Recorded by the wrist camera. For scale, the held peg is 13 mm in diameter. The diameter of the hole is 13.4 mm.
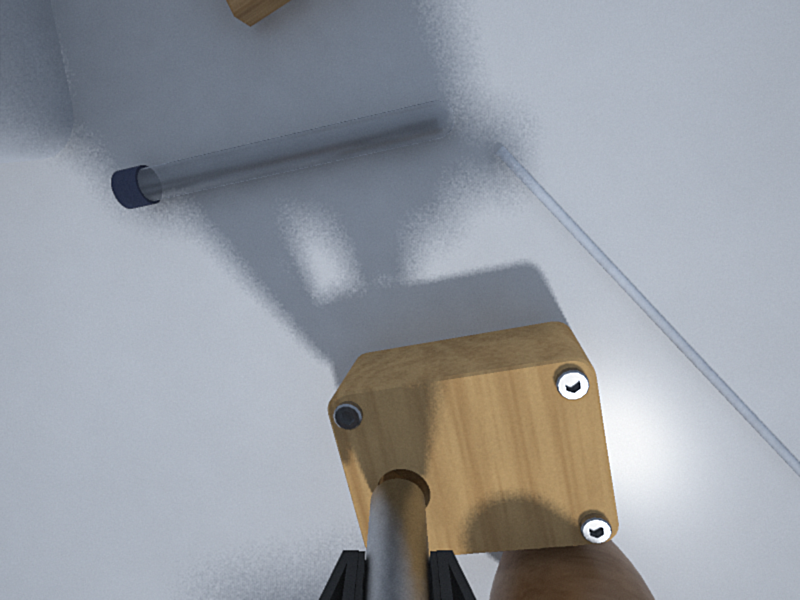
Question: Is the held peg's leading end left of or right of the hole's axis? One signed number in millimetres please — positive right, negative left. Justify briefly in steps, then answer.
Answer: Tip at (397, 502), hole at (403, 492)
Gap along the axis ≈ 4.0 mm
Pushed straight in, it lands at (400, 492)
Its miss has a component of 3.4 px left
Scale that way ≈ 4.08 px/mm
Offset = 3.4 / 4.08 = 0.8 mm
So: -0.8
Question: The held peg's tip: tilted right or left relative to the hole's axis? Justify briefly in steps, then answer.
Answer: Tip at (397, 502)
20 mm back along its center line: (397, 566)
If it were straight, that would be at (382, 564)
The difference has a component of 15.2 px right
At about 5.01 px/mm, that's 15.2 / 5.01 = 3.0 mm
Its rear end leans asin(3.0 / 20) = 9° that way, so its tip points left
So: left
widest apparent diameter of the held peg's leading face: 54 px
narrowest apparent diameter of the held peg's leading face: 46 px
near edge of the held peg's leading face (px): (403, 479)
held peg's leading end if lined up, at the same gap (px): (401, 503)
